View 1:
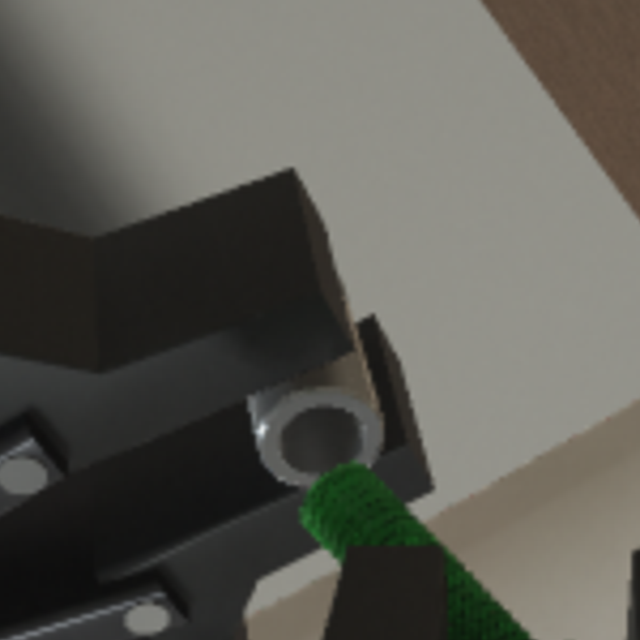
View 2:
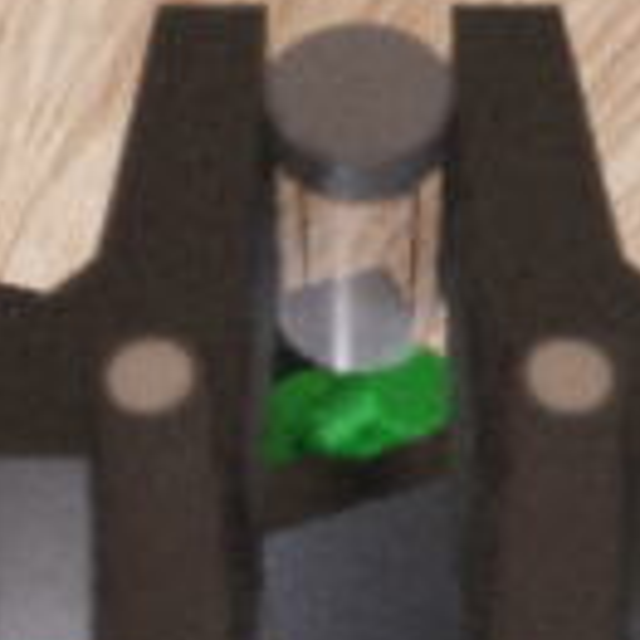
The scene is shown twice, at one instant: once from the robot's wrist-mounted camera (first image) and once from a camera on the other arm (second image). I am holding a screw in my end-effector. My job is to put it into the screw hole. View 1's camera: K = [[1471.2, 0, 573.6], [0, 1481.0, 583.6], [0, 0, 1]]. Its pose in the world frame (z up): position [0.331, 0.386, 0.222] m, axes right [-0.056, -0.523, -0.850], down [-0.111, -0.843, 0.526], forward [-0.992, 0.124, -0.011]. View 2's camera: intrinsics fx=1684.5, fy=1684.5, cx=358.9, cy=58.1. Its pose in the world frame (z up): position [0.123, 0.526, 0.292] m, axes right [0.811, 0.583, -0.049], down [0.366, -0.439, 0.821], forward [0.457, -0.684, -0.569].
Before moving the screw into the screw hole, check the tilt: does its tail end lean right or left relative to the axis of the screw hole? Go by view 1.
Right
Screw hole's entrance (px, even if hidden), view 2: [359, 304]
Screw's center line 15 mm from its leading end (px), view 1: [436, 602]
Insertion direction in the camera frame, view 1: [-0.26, -0.68, 0.68]
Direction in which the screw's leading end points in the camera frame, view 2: [0.29, -0.34, -0.89]
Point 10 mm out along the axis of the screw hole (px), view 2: [359, 375]
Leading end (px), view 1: [334, 494]
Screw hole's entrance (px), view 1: [322, 441]

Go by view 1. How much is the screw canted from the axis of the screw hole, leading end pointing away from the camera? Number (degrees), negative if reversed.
-12
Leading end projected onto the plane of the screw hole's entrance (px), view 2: [416, 292]
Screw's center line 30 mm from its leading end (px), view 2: [315, 436]
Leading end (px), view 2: [412, 385]
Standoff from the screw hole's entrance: 13.5 mm
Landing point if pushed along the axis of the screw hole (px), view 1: [313, 404]

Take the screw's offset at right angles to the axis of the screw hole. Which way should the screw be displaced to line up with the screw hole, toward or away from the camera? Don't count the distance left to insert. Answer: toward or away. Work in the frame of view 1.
away

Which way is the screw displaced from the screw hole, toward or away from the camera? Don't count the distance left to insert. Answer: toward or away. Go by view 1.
toward

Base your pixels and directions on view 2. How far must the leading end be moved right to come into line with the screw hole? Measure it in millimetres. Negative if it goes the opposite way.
-4.4

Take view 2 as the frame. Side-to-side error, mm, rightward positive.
4.4 mm

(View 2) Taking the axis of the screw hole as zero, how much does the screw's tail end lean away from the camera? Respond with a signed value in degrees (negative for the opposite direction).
22

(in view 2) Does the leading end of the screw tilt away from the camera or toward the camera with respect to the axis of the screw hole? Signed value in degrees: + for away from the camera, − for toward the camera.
-22
